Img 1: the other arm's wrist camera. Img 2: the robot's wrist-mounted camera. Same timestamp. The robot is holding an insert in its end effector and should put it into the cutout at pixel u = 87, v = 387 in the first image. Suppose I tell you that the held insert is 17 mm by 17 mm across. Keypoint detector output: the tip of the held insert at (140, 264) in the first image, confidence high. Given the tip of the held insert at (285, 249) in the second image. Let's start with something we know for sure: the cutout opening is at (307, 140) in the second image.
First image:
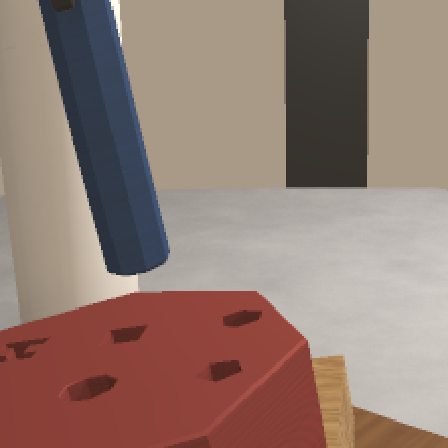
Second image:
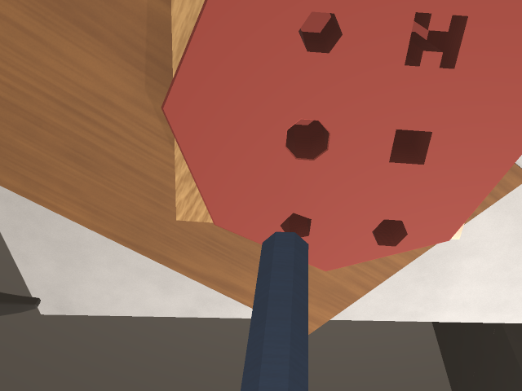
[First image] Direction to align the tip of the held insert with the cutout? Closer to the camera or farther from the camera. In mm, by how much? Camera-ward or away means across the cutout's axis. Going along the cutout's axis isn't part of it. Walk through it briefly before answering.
The first image: tip at (140, 264), cutout at (87, 387)
The second image: tip at (285, 249), cutout at (307, 140)
Let g be the gap along the axis, d the offset away from the first image's camera, and s the offset to the right in the first image
s ≈ 24.3 mm
In the first image it looks 28.2 mm out along the axis: 0.93 g + 0.36 d - 0.02 s = 28.2
In the second image it looks -14.4 mm across the axis (right is positive): 0.99 d + 0.12 s = -14.4
Solving: g = 37.6 mm, d = -17.5 mm
Final answer: 17.5 mm farther
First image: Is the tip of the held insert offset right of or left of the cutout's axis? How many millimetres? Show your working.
Tip at (140, 264), cutout at (87, 387)
Gap along the axis ≈ 37.5 mm
Pushed straight in, it lands at (170, 386)
Its miss has a component of 80.6 px right
Scale that way ≈ 3.32 px/mm
Offset = 80.6 / 3.32 = 24.3 mm
Final answer: 24.3 mm right
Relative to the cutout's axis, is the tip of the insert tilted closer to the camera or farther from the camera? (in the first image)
farther
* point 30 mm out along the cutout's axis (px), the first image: (61, 296)
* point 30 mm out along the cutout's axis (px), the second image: (312, 172)
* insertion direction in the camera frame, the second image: [0.02, -0.49, 0.87]
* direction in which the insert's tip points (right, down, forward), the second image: [0.09, -0.49, 0.87]
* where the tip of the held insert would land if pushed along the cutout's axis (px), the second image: (283, 199)
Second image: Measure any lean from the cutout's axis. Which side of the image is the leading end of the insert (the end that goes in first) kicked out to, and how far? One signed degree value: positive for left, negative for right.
-4°
